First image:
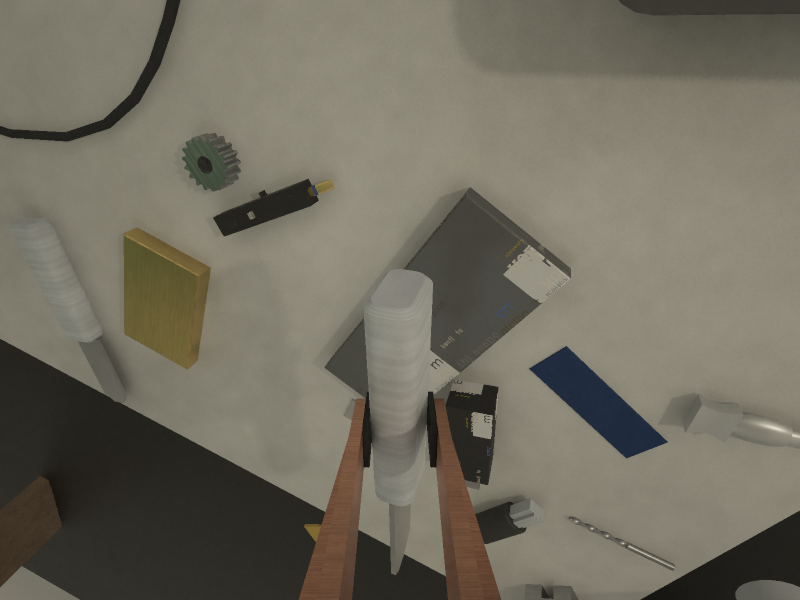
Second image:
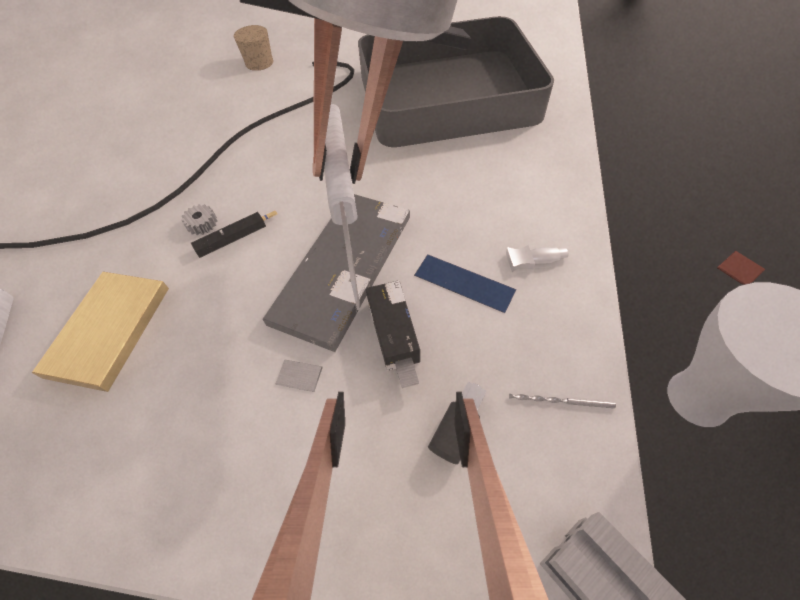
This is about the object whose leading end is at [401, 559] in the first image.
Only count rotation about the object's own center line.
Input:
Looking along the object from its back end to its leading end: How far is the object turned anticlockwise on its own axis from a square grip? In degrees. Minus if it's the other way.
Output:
-18
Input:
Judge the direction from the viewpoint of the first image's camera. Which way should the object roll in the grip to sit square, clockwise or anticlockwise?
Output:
anticlockwise
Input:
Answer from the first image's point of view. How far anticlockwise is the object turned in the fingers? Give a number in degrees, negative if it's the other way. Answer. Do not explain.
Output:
-18
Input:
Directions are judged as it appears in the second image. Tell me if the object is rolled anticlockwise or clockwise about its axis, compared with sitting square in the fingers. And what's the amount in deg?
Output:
anticlockwise, 18°
